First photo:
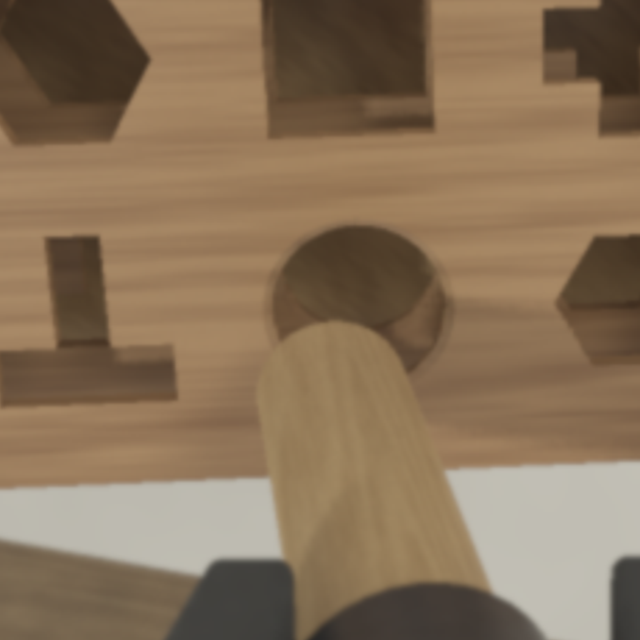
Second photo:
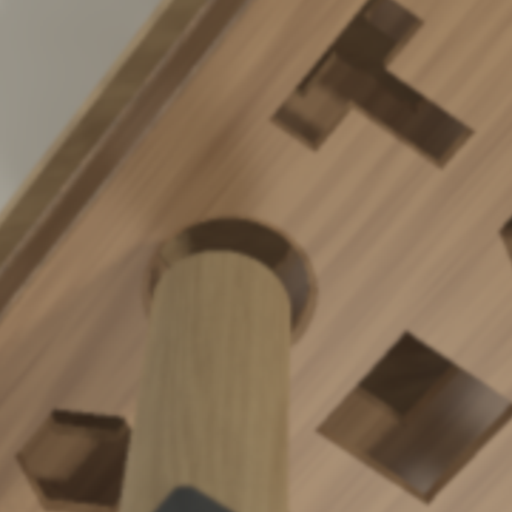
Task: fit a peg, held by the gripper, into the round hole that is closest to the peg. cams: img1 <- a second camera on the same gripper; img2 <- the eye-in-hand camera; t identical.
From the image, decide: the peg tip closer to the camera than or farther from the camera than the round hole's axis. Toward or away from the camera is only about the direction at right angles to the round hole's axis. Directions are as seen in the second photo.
closer
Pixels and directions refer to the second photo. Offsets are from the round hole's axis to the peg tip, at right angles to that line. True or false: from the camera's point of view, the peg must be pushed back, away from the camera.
True
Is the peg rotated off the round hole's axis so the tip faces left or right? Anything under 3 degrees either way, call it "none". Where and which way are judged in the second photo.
right
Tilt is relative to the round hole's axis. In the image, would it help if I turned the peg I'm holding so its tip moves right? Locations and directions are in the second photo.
No
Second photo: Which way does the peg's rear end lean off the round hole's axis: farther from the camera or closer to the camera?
farther
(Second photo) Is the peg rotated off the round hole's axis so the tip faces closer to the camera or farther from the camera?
closer
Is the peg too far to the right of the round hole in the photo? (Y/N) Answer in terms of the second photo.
N
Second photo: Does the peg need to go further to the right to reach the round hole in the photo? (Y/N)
Y
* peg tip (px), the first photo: (332, 391)
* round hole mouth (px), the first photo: (359, 311)
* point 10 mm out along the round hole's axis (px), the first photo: (359, 343)
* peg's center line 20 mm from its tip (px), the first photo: (355, 476)
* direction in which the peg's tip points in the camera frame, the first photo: [-0.17, -0.31, 0.93]
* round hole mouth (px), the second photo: (229, 293)
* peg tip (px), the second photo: (220, 310)
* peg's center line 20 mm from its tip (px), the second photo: (211, 420)
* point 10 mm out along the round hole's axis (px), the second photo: (232, 333)
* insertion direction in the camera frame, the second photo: [0.09, -0.34, 0.94]
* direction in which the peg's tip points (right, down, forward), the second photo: [0.16, -0.42, 0.89]
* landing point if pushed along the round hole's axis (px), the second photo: (217, 258)
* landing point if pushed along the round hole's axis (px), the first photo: (333, 345)
